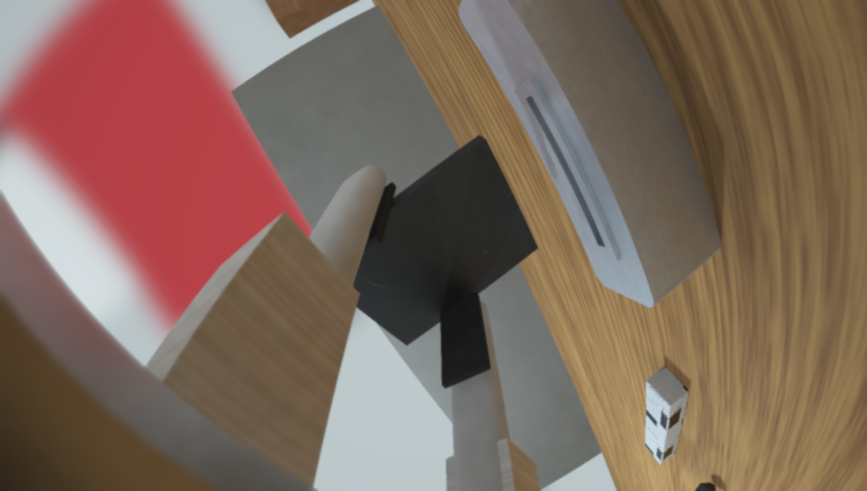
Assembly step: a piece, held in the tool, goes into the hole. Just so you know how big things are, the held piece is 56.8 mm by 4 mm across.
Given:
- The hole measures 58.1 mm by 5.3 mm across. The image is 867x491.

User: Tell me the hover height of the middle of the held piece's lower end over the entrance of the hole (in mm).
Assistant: 19.2
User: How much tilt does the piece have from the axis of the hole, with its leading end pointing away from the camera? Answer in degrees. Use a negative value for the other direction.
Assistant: -3
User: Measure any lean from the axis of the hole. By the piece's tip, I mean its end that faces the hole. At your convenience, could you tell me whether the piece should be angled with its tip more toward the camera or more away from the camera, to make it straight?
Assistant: Away
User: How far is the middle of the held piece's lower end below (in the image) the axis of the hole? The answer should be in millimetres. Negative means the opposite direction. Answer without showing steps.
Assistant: -2.3
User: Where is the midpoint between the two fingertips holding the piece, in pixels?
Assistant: (420, 254)
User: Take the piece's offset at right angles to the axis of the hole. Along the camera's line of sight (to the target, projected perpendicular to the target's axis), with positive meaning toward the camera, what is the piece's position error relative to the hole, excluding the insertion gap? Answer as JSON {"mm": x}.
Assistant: {"mm": -8.7}
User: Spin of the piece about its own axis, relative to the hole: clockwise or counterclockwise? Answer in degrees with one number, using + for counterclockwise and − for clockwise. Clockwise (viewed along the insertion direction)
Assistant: -32
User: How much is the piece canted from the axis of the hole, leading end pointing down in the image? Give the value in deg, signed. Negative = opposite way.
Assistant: -6
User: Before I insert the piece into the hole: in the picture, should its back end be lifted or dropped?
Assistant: Lifted
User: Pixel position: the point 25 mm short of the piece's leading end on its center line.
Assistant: (456, 241)
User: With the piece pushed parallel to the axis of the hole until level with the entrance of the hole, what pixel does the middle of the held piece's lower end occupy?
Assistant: (556, 172)
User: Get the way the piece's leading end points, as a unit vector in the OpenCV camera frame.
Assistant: [0.80, -0.60, -0.03]
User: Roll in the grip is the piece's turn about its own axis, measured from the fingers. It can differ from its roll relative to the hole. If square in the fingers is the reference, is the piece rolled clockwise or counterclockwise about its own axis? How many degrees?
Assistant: 19° clockwise
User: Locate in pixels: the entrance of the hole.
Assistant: (568, 173)
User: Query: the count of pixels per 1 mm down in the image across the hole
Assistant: 3.0
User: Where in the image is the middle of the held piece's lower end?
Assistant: (513, 198)
